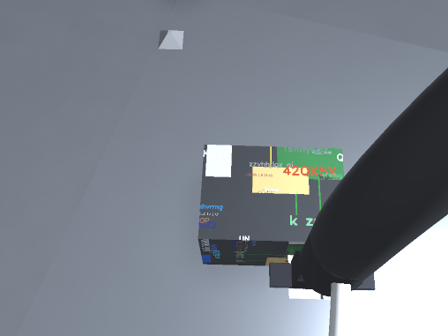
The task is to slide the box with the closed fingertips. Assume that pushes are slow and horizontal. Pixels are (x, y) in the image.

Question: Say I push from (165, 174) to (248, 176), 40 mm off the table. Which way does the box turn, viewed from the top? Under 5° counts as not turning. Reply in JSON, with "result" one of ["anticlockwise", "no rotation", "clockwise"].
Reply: {"result": "clockwise"}
